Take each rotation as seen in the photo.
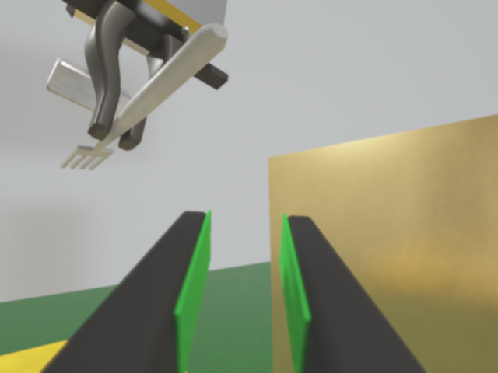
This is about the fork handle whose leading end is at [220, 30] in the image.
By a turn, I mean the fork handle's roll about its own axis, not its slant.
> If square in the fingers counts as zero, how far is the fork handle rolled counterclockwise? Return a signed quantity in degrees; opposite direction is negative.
17
